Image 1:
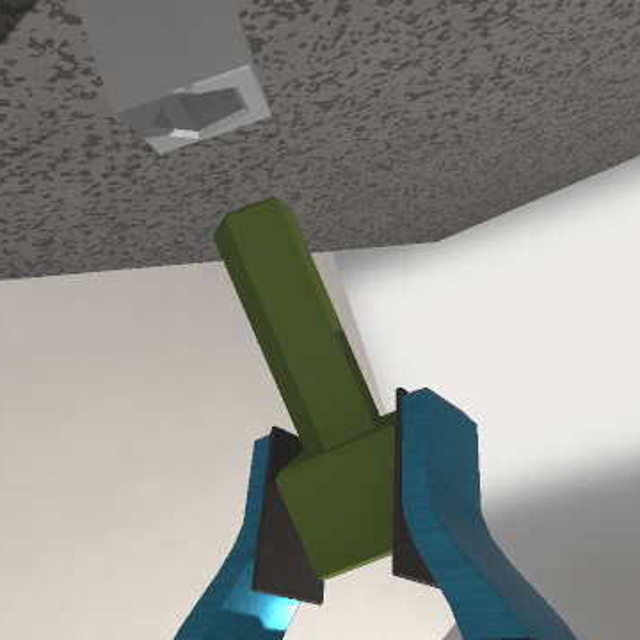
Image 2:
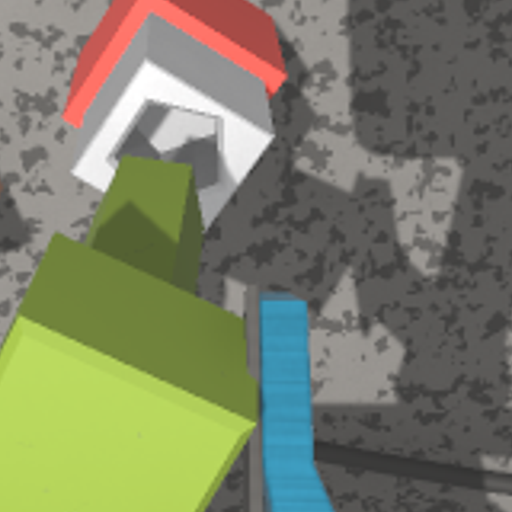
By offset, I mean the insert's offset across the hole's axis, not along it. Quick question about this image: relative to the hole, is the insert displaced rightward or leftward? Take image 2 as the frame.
It's displaced leftward.
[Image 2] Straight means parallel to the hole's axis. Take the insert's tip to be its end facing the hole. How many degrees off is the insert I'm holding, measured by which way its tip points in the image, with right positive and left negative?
4.0°
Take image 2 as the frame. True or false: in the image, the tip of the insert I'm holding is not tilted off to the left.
True
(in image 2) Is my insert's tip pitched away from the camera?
Yes.
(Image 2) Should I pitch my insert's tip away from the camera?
No.
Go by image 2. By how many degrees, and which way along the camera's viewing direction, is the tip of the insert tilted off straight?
2.2° away from the camera
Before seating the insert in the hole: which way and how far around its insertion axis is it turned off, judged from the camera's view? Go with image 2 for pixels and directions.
counterclockwise 7.6°
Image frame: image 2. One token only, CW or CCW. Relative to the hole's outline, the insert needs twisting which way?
CW
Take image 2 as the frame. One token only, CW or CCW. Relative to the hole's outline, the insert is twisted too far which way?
CCW
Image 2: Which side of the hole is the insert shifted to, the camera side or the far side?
The camera side, 1.3 mm.
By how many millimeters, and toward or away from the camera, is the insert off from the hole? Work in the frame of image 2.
1.3 mm toward the camera.
